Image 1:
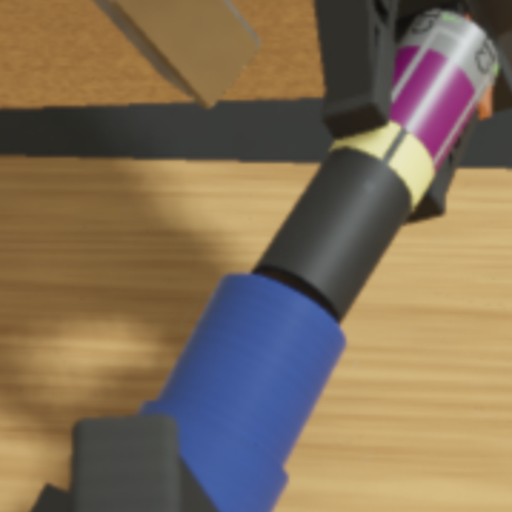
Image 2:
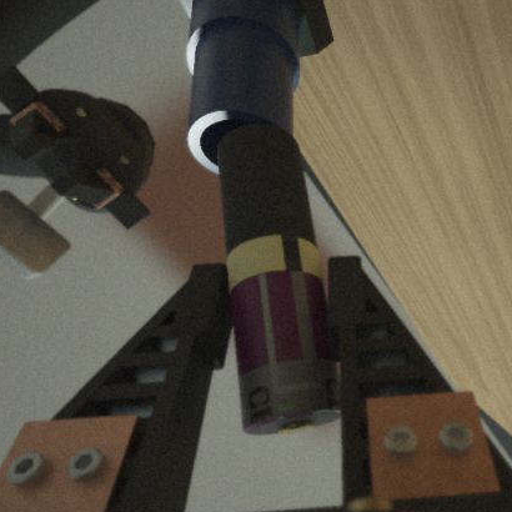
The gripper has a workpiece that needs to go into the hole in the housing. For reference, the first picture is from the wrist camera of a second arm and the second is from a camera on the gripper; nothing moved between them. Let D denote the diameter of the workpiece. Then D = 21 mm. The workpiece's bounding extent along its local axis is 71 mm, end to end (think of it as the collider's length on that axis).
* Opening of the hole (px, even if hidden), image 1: [283, 312]
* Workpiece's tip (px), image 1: [293, 301]
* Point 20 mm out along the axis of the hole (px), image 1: [328, 226]
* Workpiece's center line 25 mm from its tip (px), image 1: [353, 207]
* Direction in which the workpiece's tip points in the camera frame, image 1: [-0.50, 0.83, -0.26]
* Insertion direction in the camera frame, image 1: [-0.45, 0.88, -0.16]
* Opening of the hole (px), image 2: [241, 149]
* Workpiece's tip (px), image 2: [259, 153]
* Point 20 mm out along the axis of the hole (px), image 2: [239, 211]
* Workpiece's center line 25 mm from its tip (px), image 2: [270, 236]
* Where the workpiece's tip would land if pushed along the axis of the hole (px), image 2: [260, 137]
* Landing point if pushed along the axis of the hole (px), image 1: [281, 324]

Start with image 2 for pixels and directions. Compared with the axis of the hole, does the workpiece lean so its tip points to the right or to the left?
Left

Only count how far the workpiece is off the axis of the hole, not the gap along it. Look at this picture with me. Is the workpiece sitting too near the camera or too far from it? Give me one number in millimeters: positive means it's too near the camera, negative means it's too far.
+6 mm

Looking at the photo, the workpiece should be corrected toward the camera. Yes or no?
No

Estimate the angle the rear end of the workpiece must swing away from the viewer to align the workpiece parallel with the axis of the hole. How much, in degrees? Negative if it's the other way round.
2.3

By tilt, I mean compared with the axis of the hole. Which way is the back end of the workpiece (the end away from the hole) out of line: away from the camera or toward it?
Toward it

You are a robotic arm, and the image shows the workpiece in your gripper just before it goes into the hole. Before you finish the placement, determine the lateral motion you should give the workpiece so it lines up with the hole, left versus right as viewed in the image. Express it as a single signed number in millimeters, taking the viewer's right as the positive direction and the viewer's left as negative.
-5 mm

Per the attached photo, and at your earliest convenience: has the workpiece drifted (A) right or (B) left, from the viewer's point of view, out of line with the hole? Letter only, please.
A

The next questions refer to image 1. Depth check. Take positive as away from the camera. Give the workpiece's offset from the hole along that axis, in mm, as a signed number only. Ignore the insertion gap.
+7

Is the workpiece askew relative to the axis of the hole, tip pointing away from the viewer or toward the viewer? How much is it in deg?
5.8° toward
